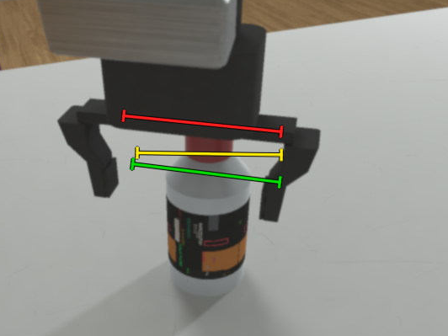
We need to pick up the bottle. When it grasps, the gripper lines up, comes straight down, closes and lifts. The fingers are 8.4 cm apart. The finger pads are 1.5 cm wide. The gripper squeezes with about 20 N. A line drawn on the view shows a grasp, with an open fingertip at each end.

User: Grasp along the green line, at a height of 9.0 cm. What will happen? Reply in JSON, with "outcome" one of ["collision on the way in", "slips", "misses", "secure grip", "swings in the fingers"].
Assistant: {"outcome": "slips"}
